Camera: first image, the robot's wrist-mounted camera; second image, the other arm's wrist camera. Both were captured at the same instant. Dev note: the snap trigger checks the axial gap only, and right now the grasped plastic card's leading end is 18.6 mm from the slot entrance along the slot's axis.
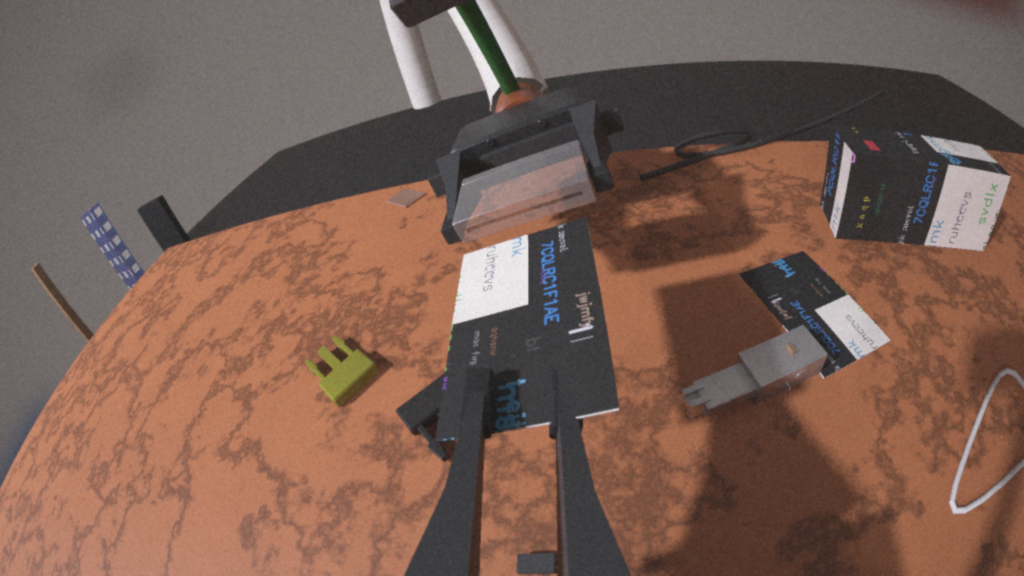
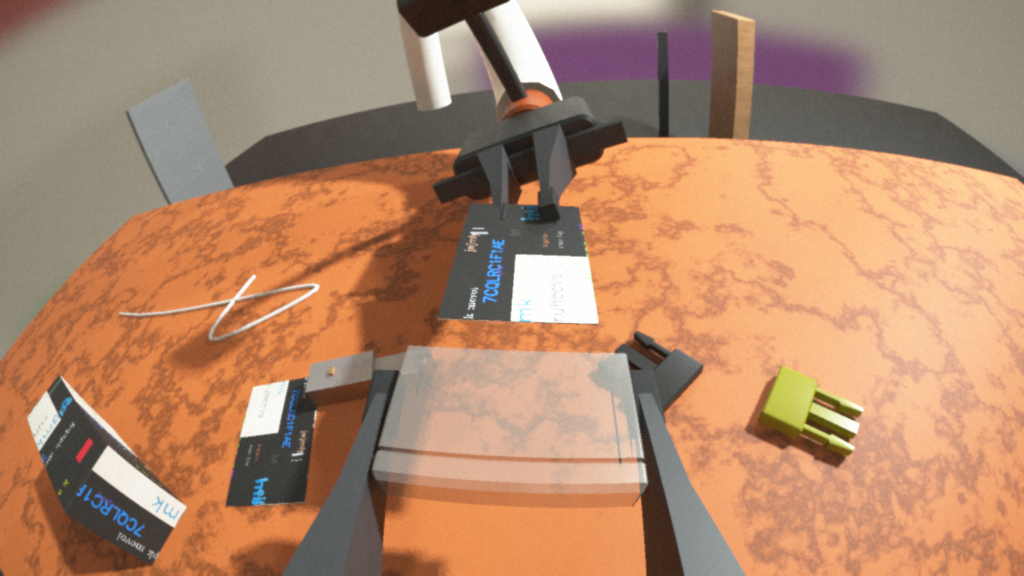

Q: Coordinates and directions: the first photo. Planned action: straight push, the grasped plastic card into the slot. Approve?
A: Yes. It's lined up and straight, so guide it straight in.
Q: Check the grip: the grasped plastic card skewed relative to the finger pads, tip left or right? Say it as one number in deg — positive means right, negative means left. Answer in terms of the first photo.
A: 0
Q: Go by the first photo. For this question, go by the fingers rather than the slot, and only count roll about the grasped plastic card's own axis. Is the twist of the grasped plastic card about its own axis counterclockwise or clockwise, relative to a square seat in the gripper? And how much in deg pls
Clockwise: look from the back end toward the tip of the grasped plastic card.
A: 22 degrees counterclockwise
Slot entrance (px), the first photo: (522,212)
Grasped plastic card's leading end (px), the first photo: (523,236)
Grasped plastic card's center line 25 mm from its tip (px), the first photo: (522,277)
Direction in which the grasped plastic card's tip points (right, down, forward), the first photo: [0.02, -0.70, 0.72]
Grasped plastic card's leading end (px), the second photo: (517,321)
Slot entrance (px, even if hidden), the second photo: (516,363)
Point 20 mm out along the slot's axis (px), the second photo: (518,319)
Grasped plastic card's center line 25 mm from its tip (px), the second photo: (520,277)
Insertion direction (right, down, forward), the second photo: [-0.05, 0.62, -0.78]
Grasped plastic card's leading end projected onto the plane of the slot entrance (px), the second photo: (515,363)
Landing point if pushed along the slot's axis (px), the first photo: (523,212)
